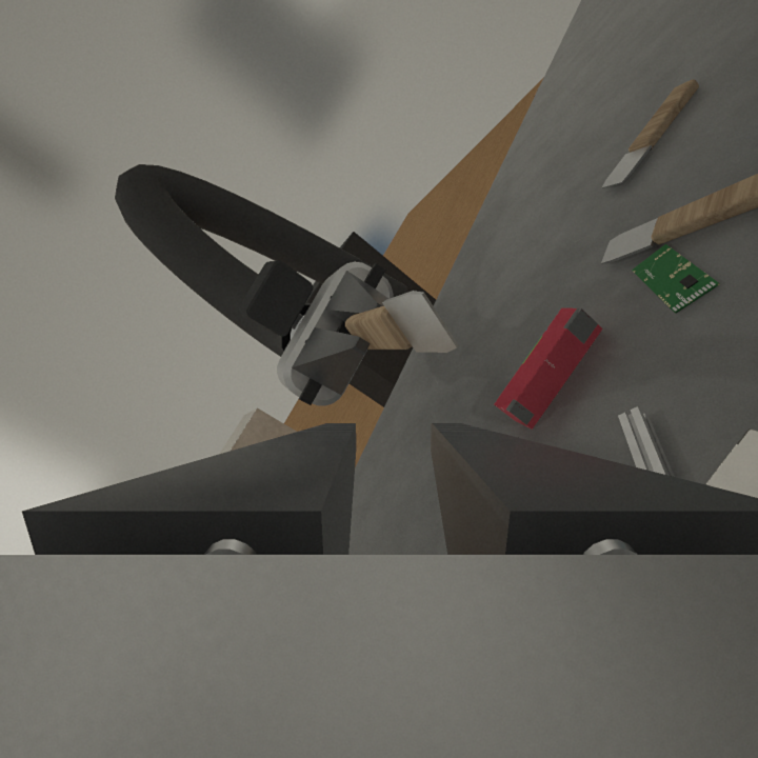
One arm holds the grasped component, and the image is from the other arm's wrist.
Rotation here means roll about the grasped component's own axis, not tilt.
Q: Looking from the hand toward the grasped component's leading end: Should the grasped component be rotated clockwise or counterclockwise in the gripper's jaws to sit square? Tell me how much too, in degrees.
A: Clockwise, 23°

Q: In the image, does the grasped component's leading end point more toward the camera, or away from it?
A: Toward
